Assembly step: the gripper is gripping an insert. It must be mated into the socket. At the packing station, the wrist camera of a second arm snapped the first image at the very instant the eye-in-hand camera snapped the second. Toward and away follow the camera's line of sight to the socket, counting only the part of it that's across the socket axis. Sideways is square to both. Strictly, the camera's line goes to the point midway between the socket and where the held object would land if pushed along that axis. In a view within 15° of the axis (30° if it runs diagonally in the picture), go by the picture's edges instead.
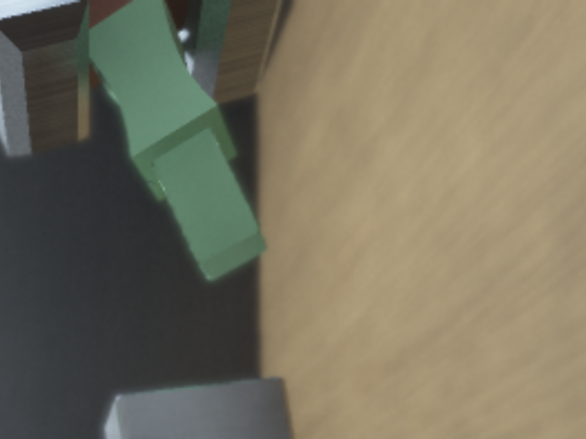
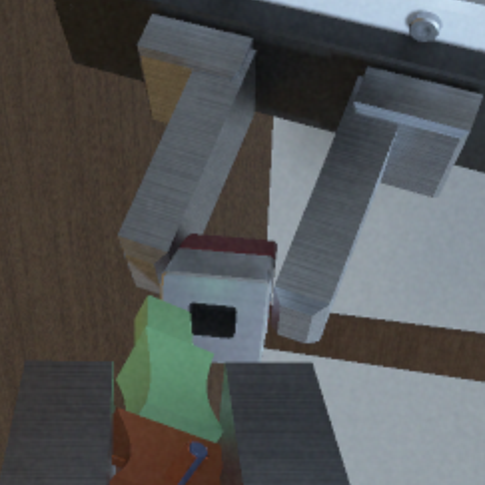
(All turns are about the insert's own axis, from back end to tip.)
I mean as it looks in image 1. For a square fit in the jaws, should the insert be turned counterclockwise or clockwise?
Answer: Clockwise

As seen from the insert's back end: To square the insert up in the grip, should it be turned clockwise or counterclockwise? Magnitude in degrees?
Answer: Counterclockwise, 25 deg

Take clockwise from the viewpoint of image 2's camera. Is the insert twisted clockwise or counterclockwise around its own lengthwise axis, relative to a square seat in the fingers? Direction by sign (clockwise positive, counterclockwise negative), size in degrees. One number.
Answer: +25

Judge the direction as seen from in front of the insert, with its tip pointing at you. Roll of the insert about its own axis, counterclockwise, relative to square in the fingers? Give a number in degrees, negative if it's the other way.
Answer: +25
